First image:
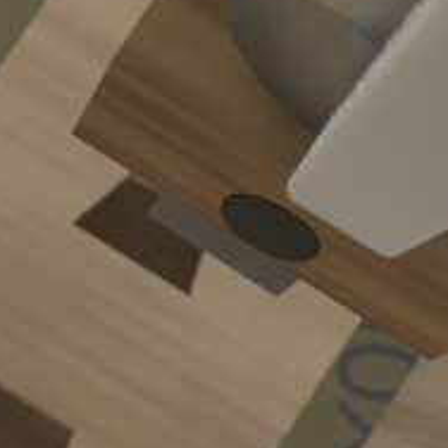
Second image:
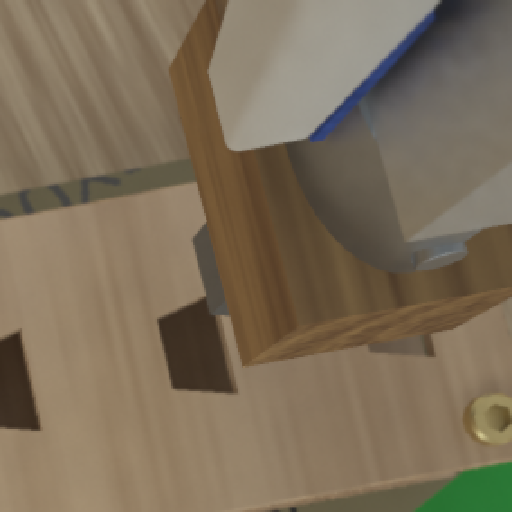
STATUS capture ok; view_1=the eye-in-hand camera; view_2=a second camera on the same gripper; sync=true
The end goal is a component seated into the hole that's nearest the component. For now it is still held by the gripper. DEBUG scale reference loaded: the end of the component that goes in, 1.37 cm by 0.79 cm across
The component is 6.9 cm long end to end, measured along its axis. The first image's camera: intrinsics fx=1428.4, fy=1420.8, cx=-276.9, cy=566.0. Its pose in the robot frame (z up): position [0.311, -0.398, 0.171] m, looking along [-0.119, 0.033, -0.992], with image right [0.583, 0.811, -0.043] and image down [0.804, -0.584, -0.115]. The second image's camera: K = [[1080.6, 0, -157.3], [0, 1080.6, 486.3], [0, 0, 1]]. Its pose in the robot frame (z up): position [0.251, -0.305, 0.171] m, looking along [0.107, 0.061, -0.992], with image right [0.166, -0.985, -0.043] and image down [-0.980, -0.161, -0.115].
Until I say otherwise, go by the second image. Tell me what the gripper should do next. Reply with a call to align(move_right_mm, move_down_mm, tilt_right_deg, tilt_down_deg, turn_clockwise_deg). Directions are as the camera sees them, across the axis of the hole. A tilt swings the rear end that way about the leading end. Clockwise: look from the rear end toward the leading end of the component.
align(-0.7, 5.7, -2, 2, 0)
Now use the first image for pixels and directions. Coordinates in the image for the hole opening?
(152, 227)
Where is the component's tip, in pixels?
(233, 220)
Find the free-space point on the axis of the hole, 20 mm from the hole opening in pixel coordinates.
(212, 145)
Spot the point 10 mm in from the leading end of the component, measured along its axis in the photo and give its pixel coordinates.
(272, 183)
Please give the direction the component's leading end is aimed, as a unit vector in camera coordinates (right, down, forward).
[0.04, 0.07, 1.00]
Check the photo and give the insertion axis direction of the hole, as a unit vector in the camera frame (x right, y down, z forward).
[0.04, 0.12, 0.99]
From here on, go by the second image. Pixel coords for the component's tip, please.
(232, 272)
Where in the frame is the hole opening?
(195, 348)
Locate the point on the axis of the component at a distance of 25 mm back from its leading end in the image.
(323, 180)
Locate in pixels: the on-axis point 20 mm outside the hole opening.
(246, 304)
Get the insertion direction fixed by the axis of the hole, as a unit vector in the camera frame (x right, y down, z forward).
[0.04, 0.12, 0.99]
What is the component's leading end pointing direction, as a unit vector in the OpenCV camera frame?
[0.01, 0.15, 0.99]
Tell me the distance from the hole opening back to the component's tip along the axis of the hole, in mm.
14
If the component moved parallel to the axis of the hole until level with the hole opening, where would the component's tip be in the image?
(199, 305)
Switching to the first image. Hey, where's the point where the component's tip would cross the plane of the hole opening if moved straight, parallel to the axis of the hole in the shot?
(190, 270)
